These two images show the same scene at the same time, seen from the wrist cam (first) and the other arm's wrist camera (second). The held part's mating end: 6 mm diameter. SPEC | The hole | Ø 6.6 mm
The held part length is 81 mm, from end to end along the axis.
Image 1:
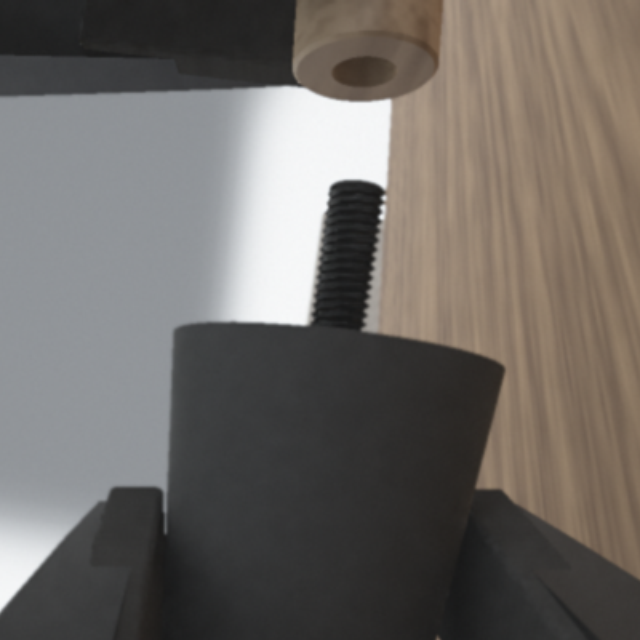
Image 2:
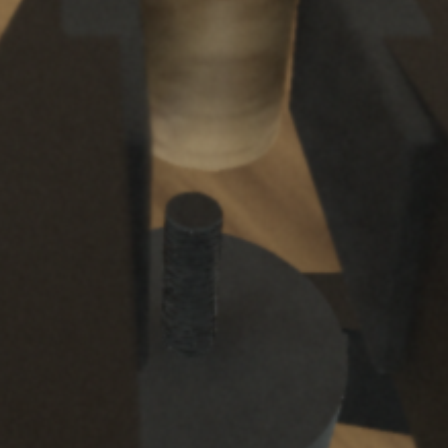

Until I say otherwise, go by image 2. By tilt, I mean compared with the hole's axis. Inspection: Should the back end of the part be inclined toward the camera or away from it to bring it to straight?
The back end should be inclined 4° away from the camera.

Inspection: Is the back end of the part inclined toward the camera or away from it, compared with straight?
The back end is inclined 4° toward the camera.

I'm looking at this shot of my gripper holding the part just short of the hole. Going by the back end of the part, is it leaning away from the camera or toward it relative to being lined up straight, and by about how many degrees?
Toward the camera, 4°
